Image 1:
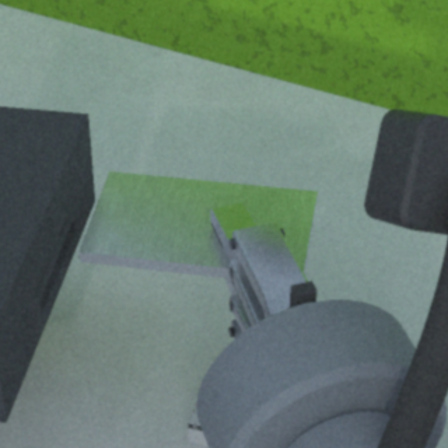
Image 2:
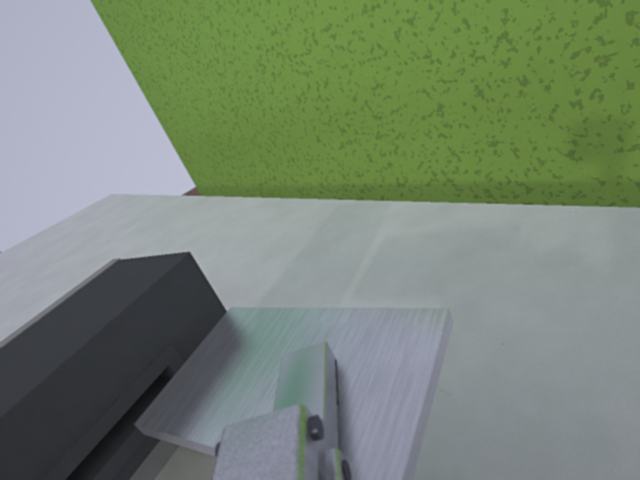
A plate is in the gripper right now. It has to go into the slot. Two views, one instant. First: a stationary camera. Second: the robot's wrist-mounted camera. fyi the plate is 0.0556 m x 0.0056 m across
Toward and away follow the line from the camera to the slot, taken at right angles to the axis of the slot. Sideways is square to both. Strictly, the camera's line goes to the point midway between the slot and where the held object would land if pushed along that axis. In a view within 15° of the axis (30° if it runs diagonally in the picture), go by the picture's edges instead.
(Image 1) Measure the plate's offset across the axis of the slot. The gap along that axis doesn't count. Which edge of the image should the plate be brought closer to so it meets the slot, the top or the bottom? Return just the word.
bottom

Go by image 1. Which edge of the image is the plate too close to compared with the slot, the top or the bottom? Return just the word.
top

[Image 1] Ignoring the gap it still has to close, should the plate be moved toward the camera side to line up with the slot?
Yes

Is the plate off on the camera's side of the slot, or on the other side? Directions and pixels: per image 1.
the other side
